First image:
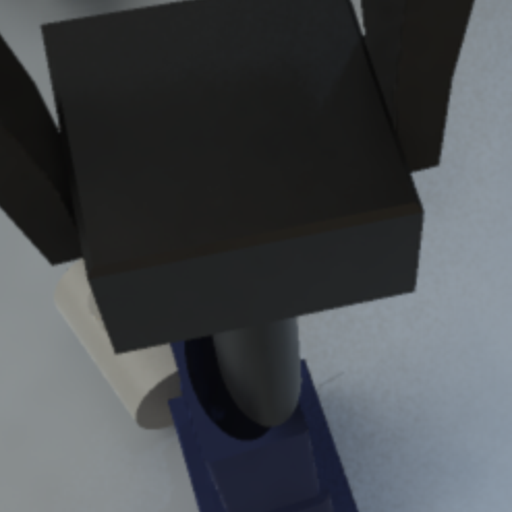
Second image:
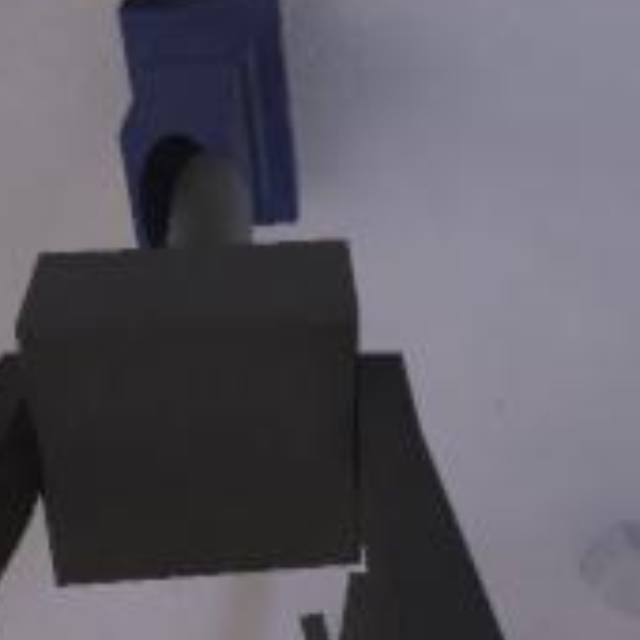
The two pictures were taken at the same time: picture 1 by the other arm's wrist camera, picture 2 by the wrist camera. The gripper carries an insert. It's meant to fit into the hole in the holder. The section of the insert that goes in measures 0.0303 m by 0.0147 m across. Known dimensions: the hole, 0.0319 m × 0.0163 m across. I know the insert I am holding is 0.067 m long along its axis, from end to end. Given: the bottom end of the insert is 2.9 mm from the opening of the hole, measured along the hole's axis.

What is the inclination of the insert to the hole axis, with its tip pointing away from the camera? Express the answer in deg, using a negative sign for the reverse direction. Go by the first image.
0

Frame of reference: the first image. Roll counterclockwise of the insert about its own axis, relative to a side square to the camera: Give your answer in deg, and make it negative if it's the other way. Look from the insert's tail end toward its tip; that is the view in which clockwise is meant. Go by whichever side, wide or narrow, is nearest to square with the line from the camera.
5

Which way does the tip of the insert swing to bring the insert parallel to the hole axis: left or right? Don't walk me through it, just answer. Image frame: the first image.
Right

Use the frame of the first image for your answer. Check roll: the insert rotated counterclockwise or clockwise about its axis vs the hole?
Clockwise

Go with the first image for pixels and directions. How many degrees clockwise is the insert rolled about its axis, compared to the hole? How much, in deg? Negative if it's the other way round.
4

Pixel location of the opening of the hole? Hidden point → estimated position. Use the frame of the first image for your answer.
[231, 366]

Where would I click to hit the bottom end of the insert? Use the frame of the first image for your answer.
[258, 357]

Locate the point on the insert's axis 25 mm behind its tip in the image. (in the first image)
[248, 283]

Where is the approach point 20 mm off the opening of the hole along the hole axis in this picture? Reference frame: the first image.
[215, 311]

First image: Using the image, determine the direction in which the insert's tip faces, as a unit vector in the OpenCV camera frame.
[-0.03, 0.43, 0.90]

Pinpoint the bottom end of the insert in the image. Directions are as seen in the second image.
[212, 224]

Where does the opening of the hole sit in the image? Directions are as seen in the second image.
[185, 212]

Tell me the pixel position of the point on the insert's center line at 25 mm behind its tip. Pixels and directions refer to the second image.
[209, 295]

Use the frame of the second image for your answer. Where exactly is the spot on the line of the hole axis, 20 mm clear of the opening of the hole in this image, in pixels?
[173, 266]

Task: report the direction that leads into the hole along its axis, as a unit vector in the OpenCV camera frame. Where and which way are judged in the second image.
[-0.05, -0.44, 0.90]

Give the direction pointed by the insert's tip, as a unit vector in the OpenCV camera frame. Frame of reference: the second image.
[-0.10, -0.43, 0.90]

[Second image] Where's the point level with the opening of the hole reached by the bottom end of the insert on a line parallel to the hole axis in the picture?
[213, 217]

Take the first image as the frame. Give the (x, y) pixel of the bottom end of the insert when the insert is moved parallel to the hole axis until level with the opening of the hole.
[260, 364]
